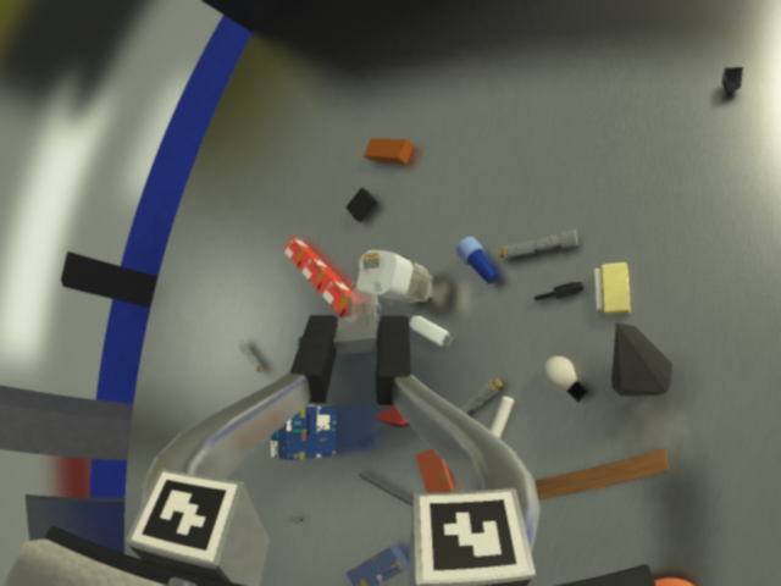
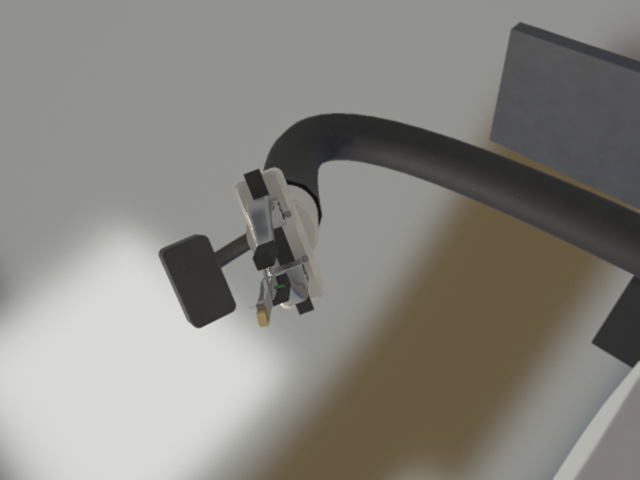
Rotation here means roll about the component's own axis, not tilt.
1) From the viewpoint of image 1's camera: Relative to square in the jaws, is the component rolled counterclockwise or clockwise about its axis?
Counterclockwise
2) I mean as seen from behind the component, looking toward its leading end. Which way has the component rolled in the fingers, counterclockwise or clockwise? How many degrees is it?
9° counterclockwise
